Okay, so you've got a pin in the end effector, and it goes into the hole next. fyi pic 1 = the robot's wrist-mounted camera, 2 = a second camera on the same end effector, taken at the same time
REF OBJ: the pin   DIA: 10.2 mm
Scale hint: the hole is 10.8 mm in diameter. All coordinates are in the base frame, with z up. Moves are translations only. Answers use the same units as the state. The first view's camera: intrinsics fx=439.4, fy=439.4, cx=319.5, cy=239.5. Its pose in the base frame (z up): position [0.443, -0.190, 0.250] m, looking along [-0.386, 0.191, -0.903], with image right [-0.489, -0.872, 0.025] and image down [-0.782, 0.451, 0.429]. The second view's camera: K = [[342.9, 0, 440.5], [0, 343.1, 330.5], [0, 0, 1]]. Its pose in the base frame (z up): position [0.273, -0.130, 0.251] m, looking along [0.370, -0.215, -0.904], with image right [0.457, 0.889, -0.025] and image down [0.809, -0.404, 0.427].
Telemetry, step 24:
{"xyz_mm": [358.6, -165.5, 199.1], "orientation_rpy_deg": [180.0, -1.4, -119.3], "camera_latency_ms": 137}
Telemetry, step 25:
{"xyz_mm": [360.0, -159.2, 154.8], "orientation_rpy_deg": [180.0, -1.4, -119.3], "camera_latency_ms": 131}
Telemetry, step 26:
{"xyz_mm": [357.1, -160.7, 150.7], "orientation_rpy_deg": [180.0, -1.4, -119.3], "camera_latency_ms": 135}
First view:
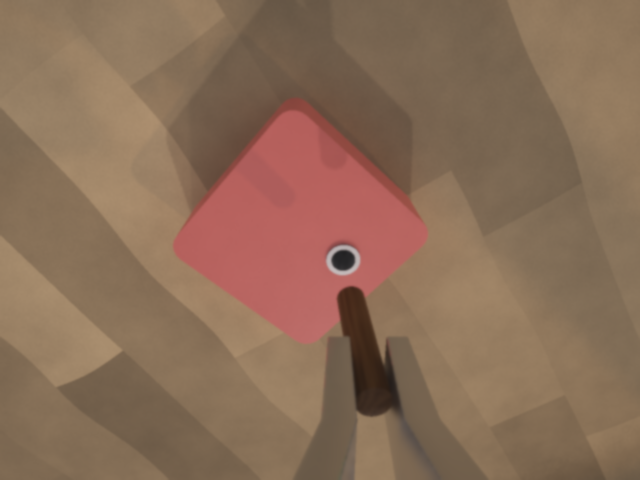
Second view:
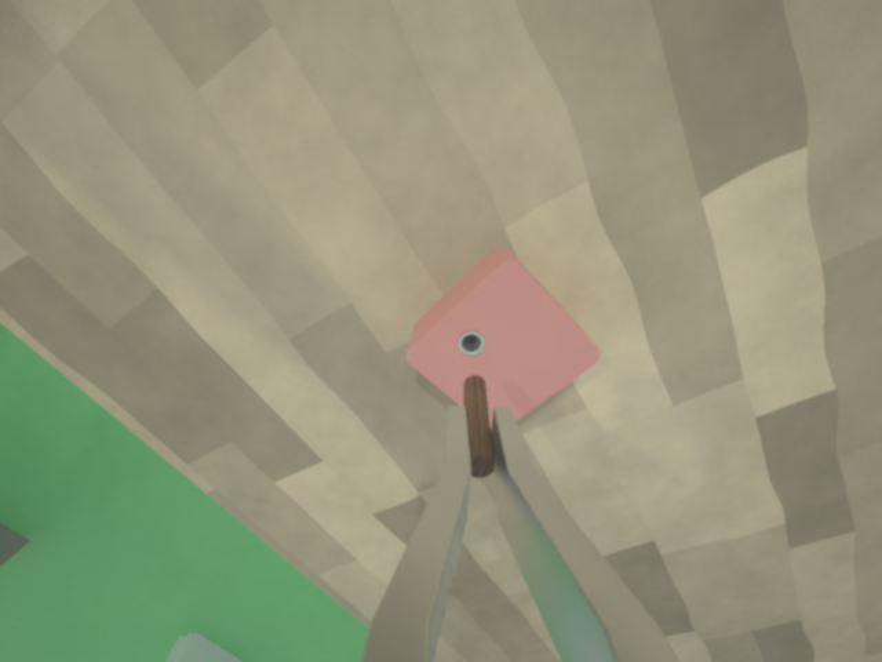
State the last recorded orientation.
[180.0, -1.4, -119.3]
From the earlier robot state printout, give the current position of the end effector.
[357.1, -160.7, 150.7]
